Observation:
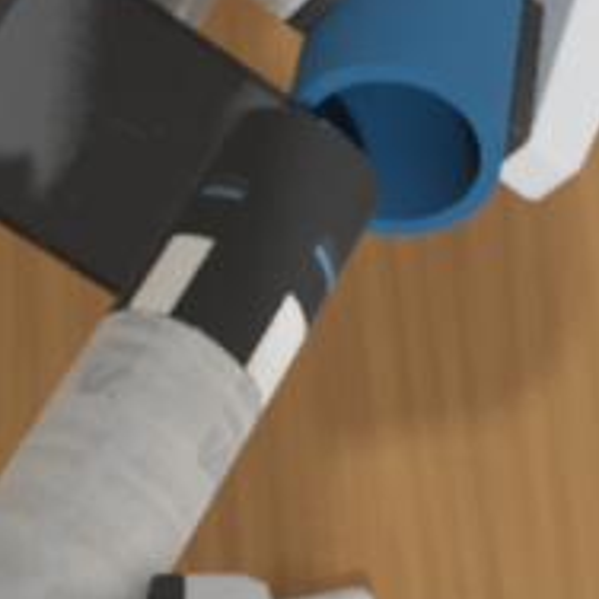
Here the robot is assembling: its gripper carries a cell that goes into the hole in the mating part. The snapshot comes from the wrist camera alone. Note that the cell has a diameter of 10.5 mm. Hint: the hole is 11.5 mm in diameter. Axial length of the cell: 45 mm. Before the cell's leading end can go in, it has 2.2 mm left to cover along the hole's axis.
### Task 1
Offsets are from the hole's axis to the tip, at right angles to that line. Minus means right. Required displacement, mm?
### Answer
-5.0 mm
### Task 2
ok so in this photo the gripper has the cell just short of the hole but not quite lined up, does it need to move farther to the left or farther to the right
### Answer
farther to the right
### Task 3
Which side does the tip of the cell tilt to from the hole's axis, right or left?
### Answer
right
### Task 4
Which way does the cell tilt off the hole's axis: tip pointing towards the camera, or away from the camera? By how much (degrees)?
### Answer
towards, 11°
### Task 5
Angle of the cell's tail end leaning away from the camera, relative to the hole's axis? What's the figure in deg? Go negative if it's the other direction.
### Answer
11
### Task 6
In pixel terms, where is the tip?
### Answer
[305, 164]
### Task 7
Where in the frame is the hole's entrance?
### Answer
[389, 153]
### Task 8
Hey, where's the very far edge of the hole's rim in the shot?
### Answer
[373, 218]
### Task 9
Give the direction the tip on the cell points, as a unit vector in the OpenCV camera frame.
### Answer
[0.46, -0.74, 0.49]
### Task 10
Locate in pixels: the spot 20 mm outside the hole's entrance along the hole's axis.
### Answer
[343, 391]
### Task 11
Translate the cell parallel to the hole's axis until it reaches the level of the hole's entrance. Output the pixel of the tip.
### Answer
[310, 141]
